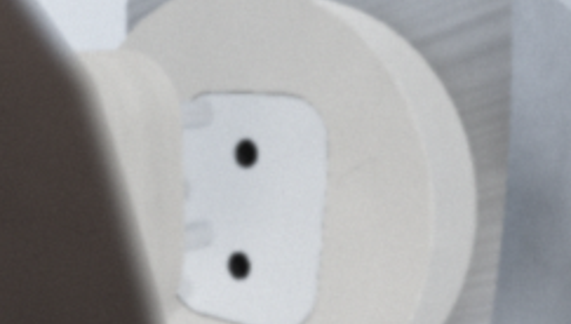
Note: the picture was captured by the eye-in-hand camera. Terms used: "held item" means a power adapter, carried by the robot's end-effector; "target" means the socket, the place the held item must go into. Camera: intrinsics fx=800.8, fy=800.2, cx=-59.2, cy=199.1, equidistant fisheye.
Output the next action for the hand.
Swing the power adapter's tail end 4.1 degrees toward the top of the picture and 2.3 degrees to the near side, pivoting on its tip. Shift the power adapter 6 mm toward the bottom of the picture and 1 mm to the far side. Then slide it straight in.
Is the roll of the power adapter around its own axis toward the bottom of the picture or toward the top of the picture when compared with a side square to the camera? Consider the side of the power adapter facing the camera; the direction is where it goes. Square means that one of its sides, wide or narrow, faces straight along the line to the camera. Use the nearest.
down
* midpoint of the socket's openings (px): [243, 210]
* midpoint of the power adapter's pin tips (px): [206, 173]
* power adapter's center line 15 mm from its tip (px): [142, 184]
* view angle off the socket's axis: 34.6 degrees
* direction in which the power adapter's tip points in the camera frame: [0.84, -0.13, 0.53]
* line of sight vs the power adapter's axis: 39.3 degrees
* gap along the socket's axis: 11 mm
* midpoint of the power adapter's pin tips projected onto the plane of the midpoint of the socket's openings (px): [244, 171]
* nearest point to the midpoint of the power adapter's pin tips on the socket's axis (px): [205, 214]
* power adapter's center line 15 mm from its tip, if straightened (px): [144, 176]
